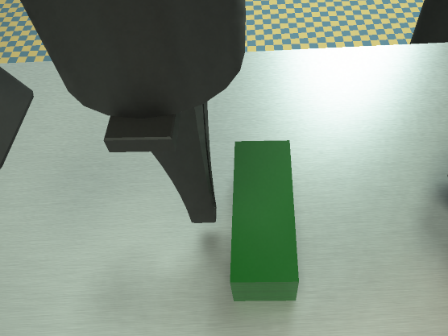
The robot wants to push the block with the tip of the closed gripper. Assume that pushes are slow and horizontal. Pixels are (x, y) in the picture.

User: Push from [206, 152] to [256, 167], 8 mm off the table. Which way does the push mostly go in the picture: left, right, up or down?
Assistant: right

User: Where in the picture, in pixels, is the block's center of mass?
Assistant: [263, 215]

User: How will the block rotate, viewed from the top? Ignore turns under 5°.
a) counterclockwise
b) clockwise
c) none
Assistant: b
